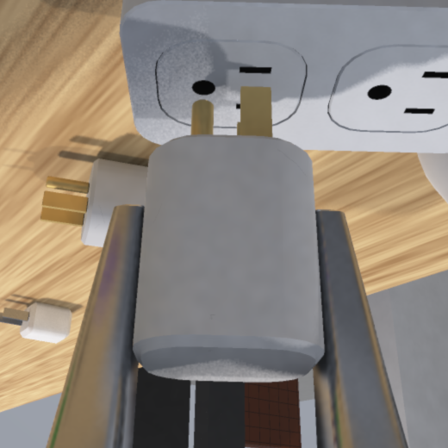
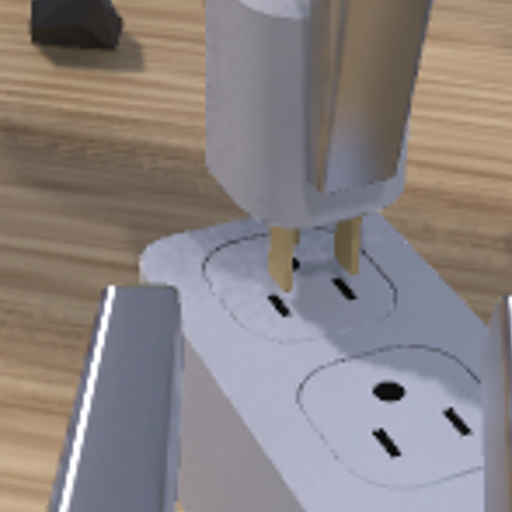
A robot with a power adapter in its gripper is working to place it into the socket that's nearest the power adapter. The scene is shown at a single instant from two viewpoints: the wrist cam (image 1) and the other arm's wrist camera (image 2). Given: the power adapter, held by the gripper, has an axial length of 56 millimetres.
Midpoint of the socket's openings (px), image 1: (230, 88)
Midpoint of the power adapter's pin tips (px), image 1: (229, 105)
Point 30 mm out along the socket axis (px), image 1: (229, 207)
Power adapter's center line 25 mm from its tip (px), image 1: (228, 206)
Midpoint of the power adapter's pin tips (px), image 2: (300, 259)
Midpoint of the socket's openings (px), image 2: (299, 281)
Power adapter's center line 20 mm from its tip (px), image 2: (304, 161)
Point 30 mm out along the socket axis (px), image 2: (306, 134)
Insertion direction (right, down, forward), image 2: [-0.04, 0.82, 0.57]
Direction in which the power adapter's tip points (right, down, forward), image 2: [-0.03, 0.82, 0.57]
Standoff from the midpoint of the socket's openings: 4.7 mm
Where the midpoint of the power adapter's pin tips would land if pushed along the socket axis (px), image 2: (299, 281)
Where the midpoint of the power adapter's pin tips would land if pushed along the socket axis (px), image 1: (229, 88)

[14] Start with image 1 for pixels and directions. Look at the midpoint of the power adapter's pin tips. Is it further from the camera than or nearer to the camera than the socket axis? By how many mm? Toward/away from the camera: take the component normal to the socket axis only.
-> 0.0 mm

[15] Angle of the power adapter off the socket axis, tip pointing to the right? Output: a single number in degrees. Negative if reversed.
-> 0
